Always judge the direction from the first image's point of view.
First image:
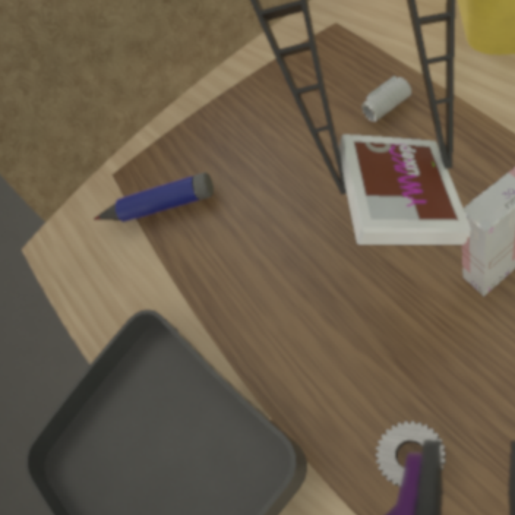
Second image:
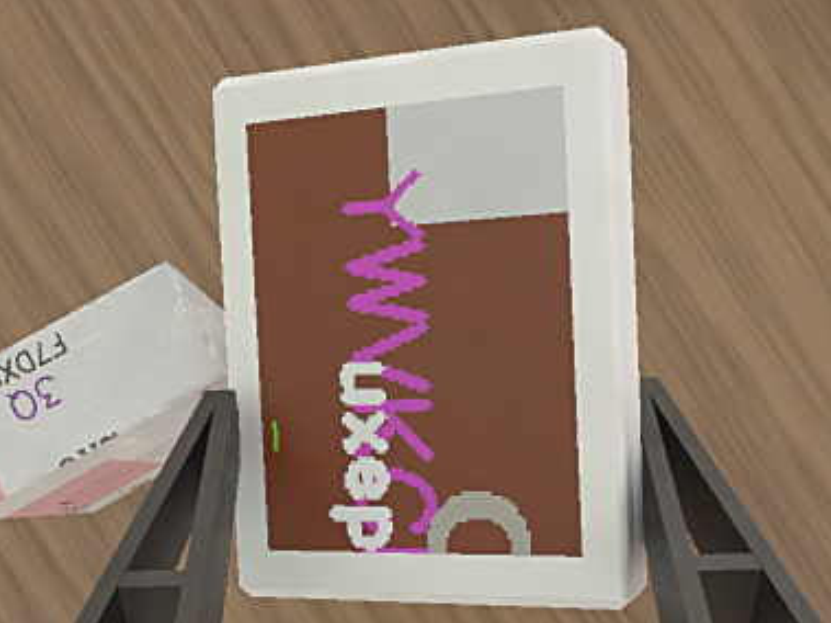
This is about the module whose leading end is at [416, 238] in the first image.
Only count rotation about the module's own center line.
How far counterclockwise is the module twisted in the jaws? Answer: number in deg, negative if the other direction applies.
-23
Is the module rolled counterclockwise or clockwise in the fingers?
Clockwise
